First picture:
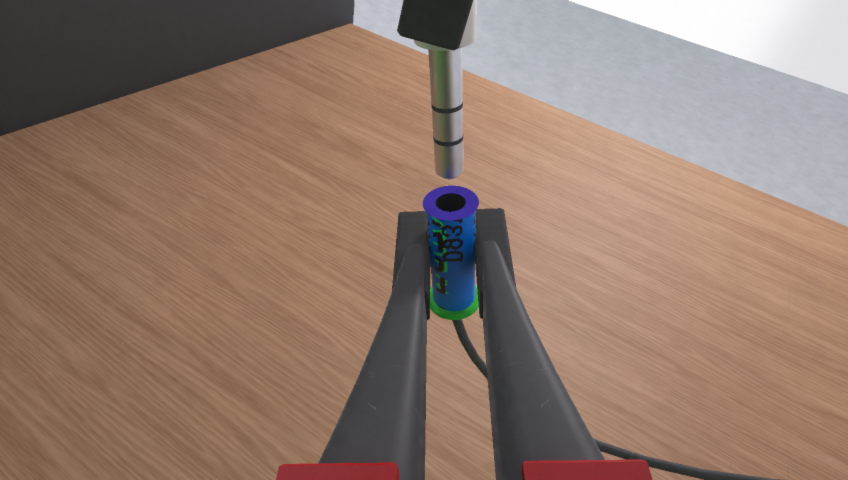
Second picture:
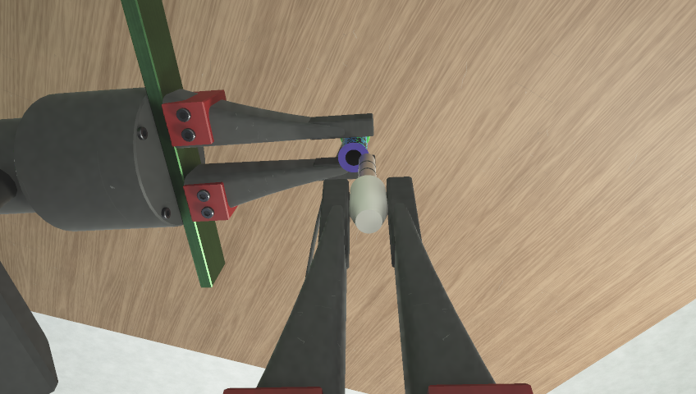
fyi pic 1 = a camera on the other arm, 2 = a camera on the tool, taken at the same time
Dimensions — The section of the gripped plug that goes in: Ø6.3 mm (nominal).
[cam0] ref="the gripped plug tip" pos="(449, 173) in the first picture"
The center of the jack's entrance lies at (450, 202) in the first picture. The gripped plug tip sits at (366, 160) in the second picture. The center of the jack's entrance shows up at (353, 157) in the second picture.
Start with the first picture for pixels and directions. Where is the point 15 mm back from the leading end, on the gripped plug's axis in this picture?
(447, 112)
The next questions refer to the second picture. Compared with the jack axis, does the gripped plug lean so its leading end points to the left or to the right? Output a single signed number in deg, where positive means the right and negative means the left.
0.0
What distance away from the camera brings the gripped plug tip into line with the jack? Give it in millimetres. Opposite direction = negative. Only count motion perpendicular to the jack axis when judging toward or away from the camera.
0.4
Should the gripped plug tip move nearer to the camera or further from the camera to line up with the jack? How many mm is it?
Further, 0.4 mm
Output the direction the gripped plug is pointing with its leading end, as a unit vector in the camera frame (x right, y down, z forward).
[0.02, -0.42, 0.91]
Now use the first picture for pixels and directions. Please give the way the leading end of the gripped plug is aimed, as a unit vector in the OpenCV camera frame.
[0.06, 0.74, 0.67]
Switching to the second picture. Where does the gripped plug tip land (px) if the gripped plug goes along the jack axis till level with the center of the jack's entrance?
(366, 156)
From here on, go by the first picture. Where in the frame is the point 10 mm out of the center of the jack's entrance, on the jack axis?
(449, 164)
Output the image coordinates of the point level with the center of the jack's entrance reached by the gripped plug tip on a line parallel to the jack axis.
(449, 188)
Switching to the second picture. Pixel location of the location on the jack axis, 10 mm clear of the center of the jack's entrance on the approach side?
(353, 166)
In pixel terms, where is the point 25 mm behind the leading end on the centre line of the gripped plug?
(367, 185)
